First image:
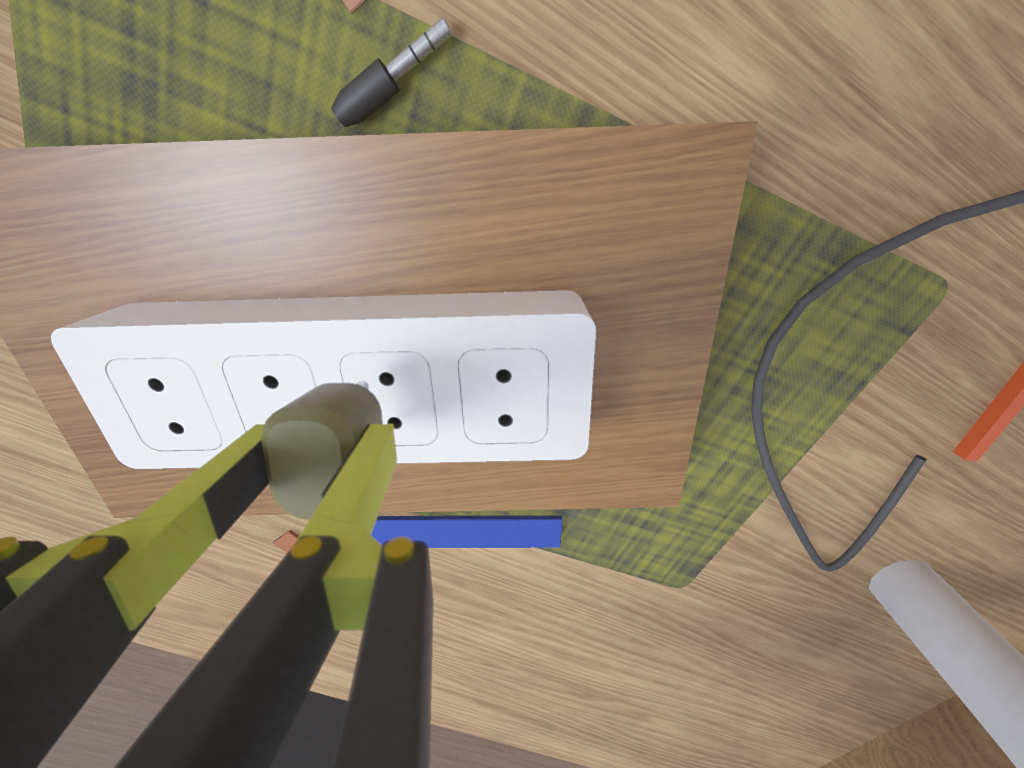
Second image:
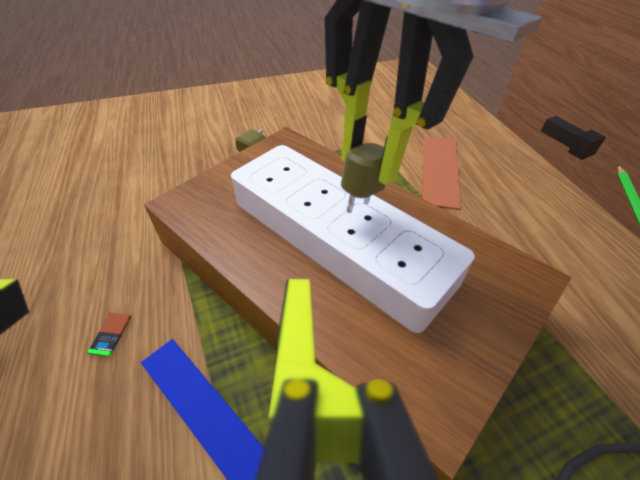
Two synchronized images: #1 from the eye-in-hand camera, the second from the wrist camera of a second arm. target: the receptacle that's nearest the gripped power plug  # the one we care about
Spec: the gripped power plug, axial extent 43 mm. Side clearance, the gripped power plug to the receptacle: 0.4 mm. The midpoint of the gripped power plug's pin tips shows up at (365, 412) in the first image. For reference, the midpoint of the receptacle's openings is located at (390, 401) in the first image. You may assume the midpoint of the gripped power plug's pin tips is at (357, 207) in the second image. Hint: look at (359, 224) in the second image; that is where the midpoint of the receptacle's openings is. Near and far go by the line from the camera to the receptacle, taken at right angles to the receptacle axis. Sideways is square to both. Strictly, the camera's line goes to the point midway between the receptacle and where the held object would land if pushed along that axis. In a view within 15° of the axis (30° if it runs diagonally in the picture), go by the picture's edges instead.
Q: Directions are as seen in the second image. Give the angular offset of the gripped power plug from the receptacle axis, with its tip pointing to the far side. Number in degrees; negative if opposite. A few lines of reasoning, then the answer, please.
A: Tip at (357, 207)
30 mm back along its center line: (366, 169)
If it were straight, that would be at (361, 172)
The difference has a component of 4.8 px to the far side
At about 0.95 px/mm, that's 4.8 / 0.95 = 5.1 mm
Its back end leans asin(5.1 / 30) = 10° that way, so its tip points to the near side
Final answer: -10
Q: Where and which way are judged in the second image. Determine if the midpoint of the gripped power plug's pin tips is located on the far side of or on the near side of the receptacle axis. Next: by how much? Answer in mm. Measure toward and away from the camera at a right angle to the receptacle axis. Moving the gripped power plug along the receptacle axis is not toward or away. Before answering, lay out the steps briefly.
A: The second image: tip at (357, 207), receptacle at (359, 224)
The first image: tip at (365, 412), receptacle at (390, 401)
Let g be the gap along the axis, d the offset away from the second image's camera, and s the offset to the right in the second image
s ≈ -2.8 mm
In the second image it looks 12.0 mm out along the axis: 0.71 g + 0.71 d + 0.01 s = 12.0
In the first image it looks -5.9 mm across the axis (right is positive): -0.92 d + 0.4 s = -5.9
Solving: g = 11.7 mm, d = 5.2 mm
Final answer: 5.2 mm to the far side
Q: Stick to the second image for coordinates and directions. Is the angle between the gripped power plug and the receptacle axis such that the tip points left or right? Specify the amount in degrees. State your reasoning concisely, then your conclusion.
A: Tip at (357, 207)
30 mm back along its center line: (366, 169)
If it were straight, that would be at (361, 172)
The difference has a component of 5.2 px right
At about 1.55 px/mm, that's 5.2 / 1.55 = 3.4 mm
Its back end leans asin(3.4 / 30) = 7° that way, so its tip points left
Final answer: 7 deg left
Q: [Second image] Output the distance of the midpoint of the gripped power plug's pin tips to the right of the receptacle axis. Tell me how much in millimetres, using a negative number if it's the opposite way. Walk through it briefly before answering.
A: Tip at (357, 207), receptacle at (359, 224)
Gap along the axis ≈ 11.8 mm
Pushed straight in, it lands at (356, 219)
Its miss has a component of 3.9 px left
Scale that way ≈ 1.39 px/mm
Offset = 3.9 / 1.39 = 2.8 mm
Final answer: -2.8
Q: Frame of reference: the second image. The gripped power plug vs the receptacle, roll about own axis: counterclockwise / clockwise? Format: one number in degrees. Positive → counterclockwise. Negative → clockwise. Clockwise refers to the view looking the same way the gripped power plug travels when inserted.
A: -2
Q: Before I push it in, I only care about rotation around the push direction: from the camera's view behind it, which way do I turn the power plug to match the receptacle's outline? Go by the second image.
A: Counterclockwise
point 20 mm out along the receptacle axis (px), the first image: (375, 431)
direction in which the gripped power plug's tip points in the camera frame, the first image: [0.01, -0.27, 0.96]
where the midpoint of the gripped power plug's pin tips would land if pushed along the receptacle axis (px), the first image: (375, 395)
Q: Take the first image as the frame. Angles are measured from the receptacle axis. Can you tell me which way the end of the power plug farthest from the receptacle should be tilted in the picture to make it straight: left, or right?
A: Right
